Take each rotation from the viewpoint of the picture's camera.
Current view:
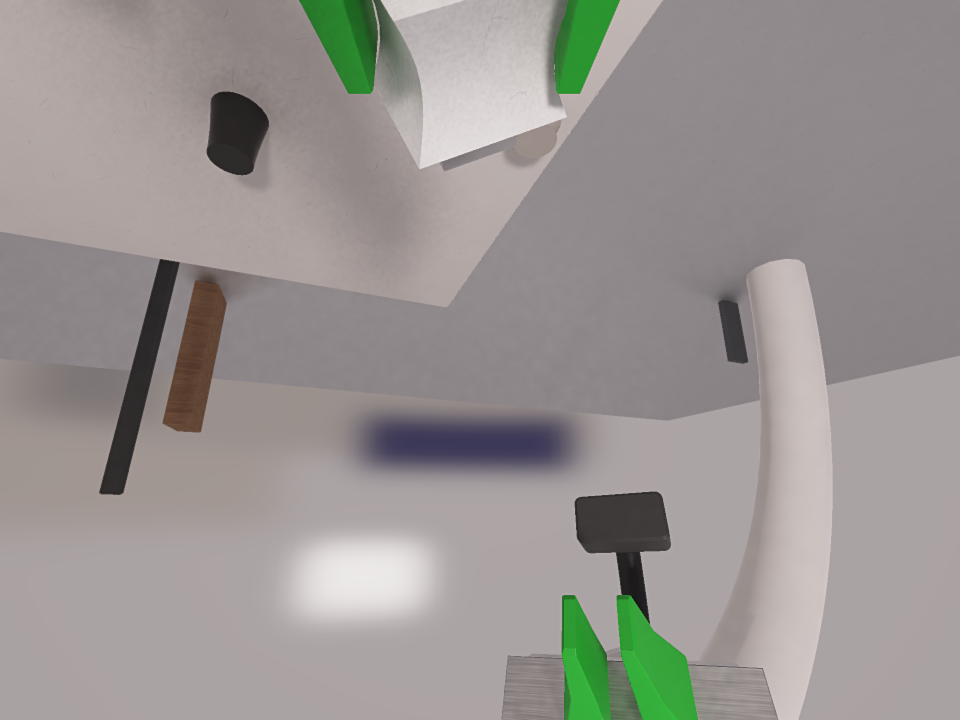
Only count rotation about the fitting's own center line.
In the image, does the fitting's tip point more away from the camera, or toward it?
Away
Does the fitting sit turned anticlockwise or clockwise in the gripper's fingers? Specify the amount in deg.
25° anticlockwise
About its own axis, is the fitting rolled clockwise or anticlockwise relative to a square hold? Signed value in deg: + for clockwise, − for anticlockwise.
-25
